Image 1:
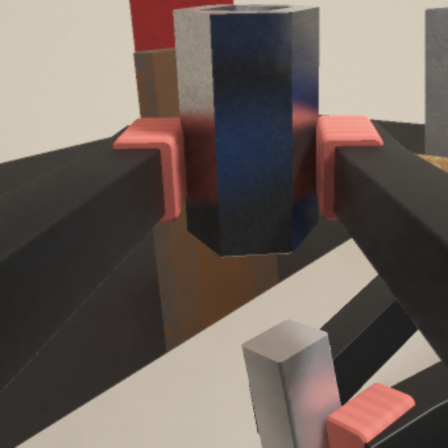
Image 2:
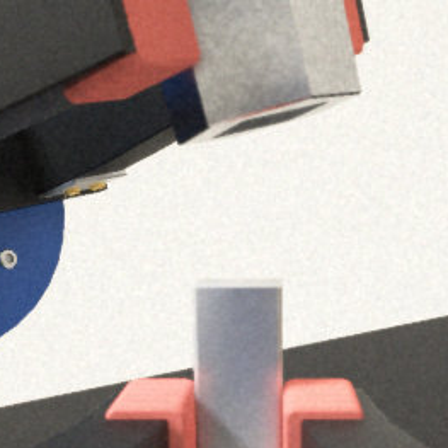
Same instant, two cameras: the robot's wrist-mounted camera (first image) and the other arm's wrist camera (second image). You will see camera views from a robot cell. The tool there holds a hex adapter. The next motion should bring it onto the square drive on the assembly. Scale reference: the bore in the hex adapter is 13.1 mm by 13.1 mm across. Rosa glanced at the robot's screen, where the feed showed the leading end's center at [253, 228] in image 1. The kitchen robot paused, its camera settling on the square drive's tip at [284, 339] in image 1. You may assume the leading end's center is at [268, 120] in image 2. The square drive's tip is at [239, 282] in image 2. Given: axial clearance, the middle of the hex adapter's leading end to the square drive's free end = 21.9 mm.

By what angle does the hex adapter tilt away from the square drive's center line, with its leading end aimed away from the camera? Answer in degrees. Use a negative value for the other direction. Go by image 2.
0
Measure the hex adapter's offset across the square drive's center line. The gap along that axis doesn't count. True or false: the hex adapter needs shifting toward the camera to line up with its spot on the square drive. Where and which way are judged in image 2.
False
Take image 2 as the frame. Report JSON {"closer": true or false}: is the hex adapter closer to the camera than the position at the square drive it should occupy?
{"closer": true}
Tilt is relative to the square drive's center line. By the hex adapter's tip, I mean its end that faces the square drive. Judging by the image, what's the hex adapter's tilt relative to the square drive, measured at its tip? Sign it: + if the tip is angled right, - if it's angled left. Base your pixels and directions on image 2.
15°
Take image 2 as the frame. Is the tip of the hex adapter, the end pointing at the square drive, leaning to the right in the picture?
Yes
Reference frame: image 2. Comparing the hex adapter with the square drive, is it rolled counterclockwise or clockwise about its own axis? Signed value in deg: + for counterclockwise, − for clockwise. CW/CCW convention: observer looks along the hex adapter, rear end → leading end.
+25
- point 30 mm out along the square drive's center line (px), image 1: [255, 190]
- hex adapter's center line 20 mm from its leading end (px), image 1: [250, 131]
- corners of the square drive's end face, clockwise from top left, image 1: [239, 345], [287, 318], [329, 333], [280, 363]
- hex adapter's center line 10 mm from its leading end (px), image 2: [249, 42]
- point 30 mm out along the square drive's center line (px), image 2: [235, 56]
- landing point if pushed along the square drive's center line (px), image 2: [268, 283]
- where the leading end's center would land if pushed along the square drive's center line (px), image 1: [273, 332]
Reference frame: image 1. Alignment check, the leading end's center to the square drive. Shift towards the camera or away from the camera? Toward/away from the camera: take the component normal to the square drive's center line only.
towards
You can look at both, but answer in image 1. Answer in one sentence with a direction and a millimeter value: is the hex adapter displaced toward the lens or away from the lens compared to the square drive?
It is displaced 4 mm away from the lens.
